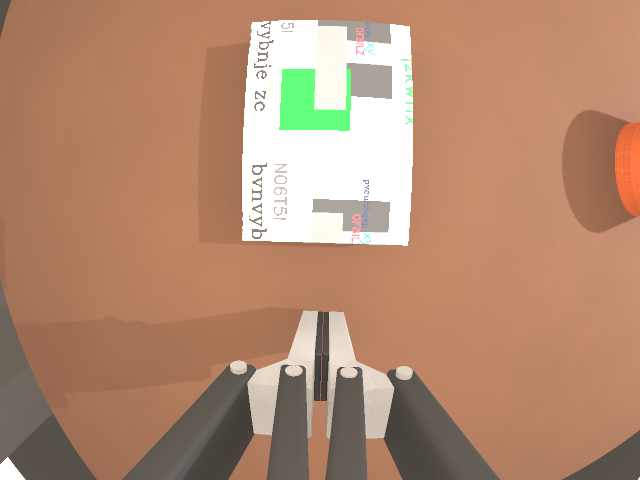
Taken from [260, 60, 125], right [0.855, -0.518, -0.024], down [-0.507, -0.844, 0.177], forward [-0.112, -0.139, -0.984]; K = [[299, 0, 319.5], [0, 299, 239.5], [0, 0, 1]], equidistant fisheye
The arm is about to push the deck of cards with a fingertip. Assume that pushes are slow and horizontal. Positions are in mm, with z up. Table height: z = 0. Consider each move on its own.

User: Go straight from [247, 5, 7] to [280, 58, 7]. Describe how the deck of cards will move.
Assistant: It slides, and turns counterclockwise by about 10° (seen from above).

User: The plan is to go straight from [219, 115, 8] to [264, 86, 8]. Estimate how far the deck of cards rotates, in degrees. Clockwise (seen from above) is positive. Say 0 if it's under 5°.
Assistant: 0

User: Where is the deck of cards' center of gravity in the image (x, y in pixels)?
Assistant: [328, 127]
